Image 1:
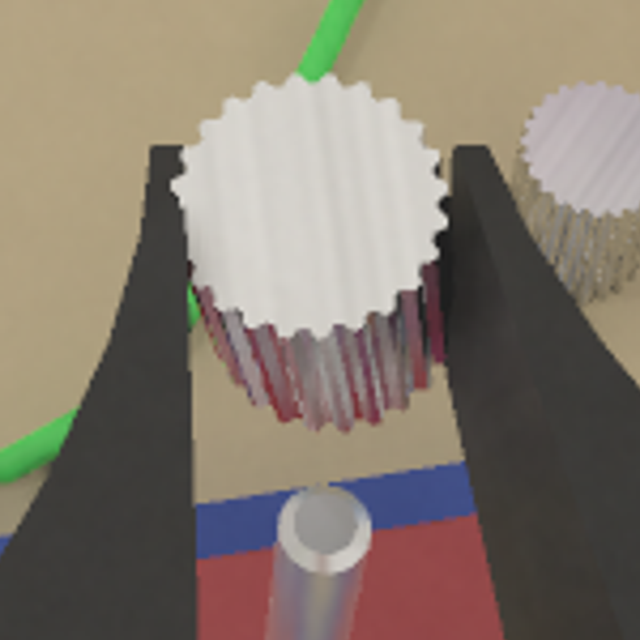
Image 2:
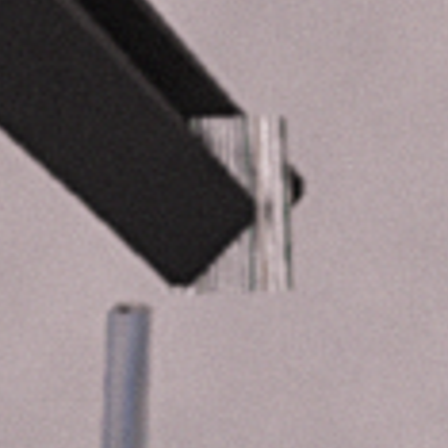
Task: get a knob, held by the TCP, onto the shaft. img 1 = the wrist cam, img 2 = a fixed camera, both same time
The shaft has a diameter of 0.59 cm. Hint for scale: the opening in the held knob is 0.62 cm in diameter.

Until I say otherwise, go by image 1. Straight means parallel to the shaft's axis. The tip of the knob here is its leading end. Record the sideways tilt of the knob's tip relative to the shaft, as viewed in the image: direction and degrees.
Right, 6°

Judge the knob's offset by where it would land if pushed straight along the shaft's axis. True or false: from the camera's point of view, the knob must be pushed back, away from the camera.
False

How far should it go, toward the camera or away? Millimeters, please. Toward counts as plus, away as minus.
+13.2 mm

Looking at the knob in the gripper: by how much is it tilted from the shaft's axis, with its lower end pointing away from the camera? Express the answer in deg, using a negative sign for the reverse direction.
9
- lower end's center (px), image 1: (333, 312)
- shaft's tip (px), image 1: (325, 523)
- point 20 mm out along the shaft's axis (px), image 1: (346, 399)
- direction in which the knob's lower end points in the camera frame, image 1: [0.13, 0.37, 0.92]
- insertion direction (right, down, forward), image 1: [0.00, 0.50, 0.87]
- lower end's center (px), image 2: (230, 291)
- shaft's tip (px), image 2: (130, 301)
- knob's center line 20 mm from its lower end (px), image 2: (222, 130)
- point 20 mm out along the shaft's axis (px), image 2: (137, 144)
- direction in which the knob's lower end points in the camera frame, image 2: [0.03, 0.99, 0.10]
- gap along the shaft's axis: 3.0 mm
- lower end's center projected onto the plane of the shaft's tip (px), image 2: (229, 314)
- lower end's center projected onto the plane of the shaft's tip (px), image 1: (330, 331)

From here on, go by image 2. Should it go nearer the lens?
No
